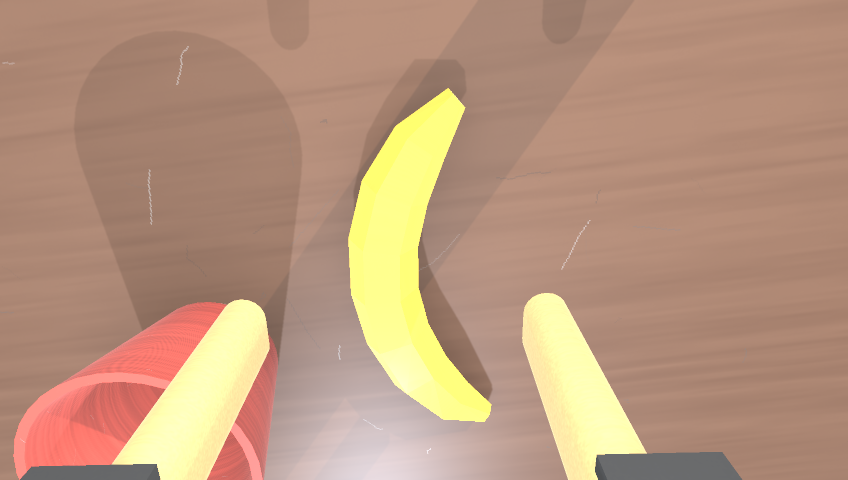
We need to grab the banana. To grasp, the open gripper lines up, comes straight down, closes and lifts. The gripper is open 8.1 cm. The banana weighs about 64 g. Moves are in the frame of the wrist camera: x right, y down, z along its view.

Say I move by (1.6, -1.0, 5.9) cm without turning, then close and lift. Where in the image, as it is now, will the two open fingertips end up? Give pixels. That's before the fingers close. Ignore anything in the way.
(345, 283) and (533, 279)

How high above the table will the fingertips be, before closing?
0.8 cm

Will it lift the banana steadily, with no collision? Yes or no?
Yes

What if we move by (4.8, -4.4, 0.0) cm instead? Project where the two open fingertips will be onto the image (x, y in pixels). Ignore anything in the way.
(418, 192) and (671, 186)

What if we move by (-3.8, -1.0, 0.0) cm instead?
(149, 296) and (402, 290)

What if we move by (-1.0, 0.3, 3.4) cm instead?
(268, 322) and (480, 318)

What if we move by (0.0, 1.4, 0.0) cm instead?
(268, 371) and (522, 365)

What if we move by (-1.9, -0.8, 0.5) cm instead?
(214, 300) and (460, 295)

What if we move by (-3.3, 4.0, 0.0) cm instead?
(164, 454) and (417, 449)

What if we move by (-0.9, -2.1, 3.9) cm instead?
(274, 257) and (480, 253)
